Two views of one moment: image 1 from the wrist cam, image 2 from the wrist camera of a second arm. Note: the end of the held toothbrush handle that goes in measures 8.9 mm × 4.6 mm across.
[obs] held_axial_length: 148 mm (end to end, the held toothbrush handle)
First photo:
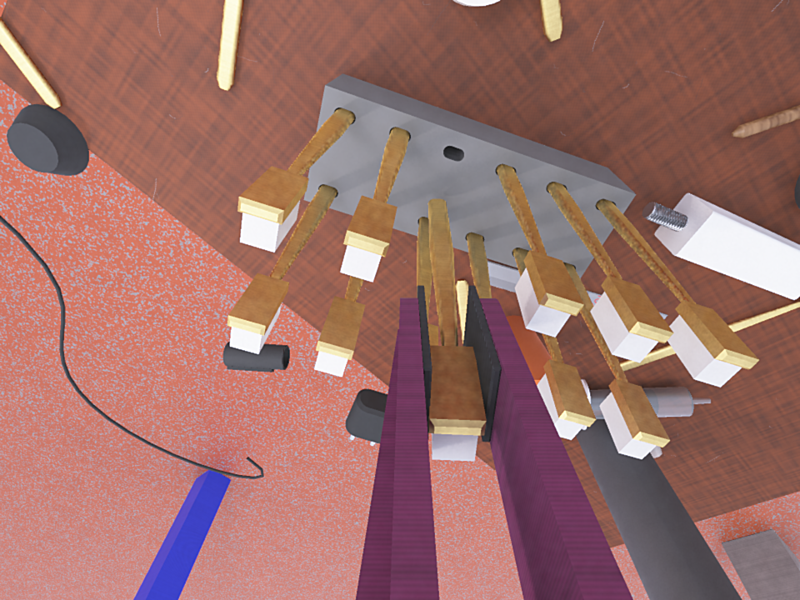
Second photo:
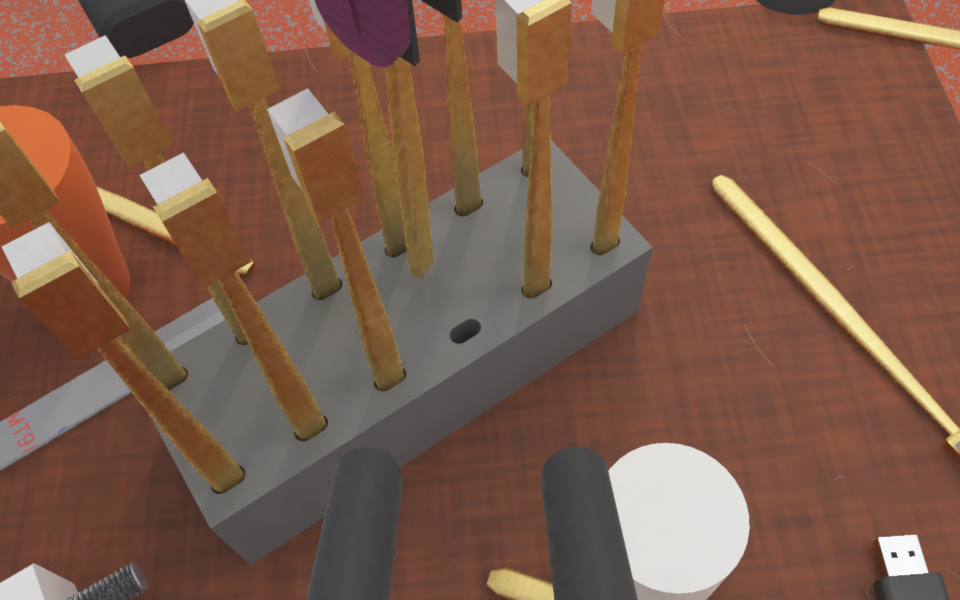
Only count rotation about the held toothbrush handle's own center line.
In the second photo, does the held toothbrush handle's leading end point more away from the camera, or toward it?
away
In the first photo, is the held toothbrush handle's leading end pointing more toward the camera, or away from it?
away
